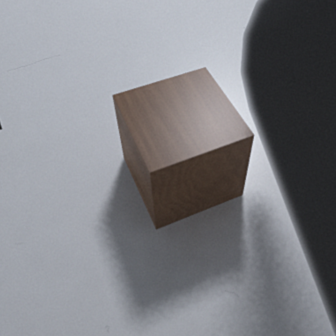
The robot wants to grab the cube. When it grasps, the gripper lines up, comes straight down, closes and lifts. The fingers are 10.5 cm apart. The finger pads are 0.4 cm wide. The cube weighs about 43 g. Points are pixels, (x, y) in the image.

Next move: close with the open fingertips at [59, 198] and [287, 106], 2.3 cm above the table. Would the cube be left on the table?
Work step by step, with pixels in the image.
Way in: clear.
The fingers overlap it by 1.8 cm from their tips.
Width at the pads: 4.1 cm
Once gripped, the pads press on it head-on.
Weight: about 43 g
Center of mass: [181, 147], 0.3 cm horizontally from the middle of where it's gripped
The pads can hold that.
Answer: No
